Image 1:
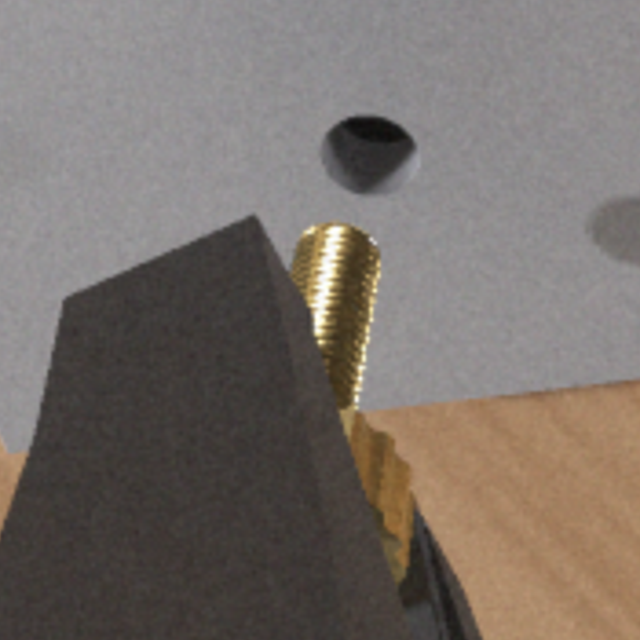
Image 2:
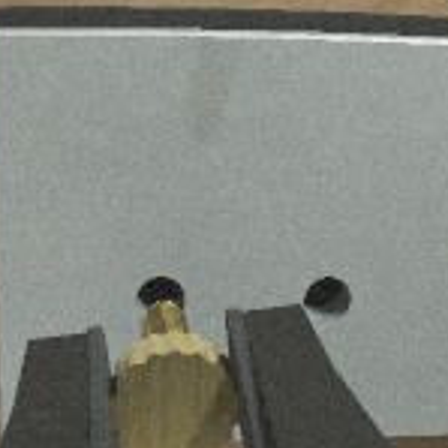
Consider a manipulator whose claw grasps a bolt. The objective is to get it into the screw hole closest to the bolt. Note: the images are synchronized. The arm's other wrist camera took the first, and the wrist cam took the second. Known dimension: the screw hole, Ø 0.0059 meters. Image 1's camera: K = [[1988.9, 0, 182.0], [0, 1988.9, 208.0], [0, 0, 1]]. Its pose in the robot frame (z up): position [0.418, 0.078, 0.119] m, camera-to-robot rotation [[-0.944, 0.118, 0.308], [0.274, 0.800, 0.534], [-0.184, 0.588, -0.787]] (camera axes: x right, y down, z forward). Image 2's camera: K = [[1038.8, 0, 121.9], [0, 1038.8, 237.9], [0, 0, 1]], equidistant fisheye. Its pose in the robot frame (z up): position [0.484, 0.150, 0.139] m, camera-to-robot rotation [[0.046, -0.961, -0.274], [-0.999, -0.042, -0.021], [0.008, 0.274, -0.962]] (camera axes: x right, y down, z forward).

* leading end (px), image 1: (338, 254)
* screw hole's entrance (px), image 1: (369, 156)
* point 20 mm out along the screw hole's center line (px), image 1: (327, 376)
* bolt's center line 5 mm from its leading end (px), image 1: (327, 311)
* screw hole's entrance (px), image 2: (160, 299)
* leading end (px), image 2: (164, 321)
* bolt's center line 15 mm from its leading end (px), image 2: (171, 375)
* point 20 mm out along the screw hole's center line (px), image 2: (169, 364)
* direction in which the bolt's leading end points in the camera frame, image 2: [-0.01, -0.27, 0.96]
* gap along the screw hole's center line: 9 mm
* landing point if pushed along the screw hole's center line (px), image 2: (160, 293)
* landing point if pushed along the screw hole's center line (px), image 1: (357, 159)
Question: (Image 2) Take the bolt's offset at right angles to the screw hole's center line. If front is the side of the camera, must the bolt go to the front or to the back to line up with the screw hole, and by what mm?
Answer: To the back, 1 mm.
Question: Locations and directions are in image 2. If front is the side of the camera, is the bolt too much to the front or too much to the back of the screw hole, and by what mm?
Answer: Too much to the front, 1 mm.
